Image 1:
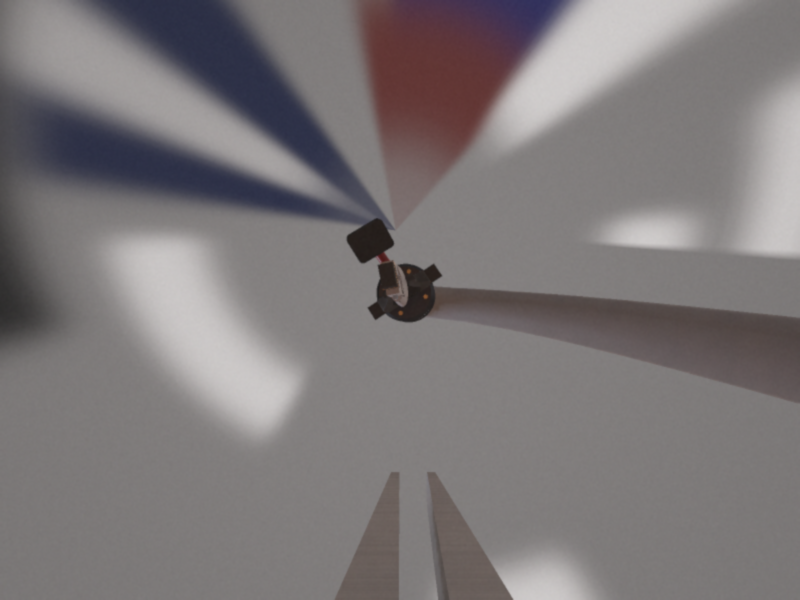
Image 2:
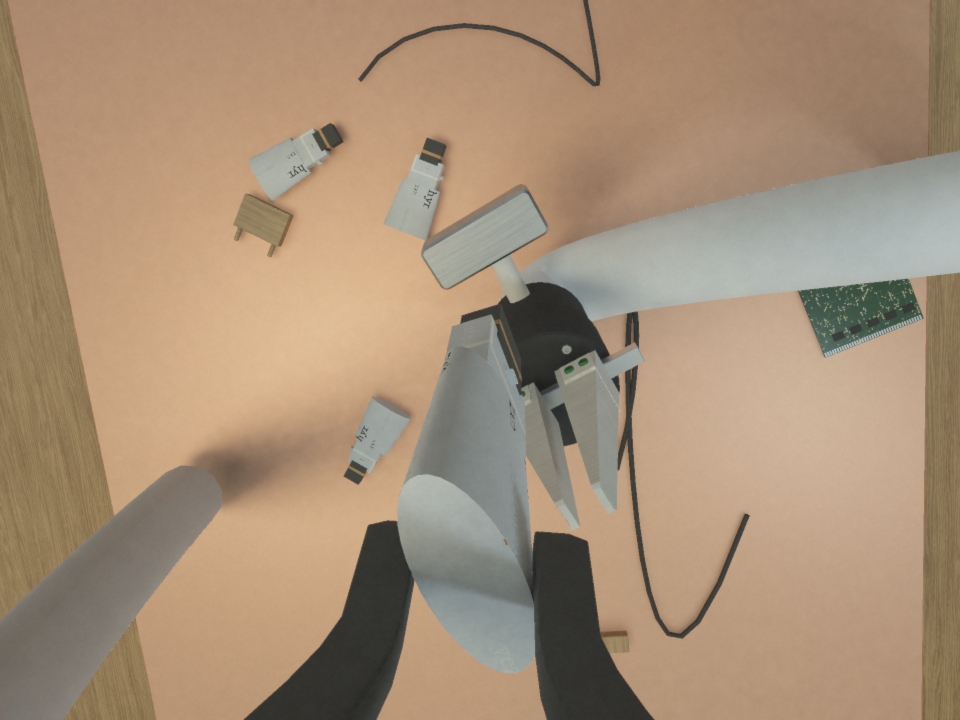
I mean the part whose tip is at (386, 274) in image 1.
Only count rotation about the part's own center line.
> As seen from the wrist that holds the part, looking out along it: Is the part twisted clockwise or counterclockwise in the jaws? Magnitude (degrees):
22 degrees counterclockwise
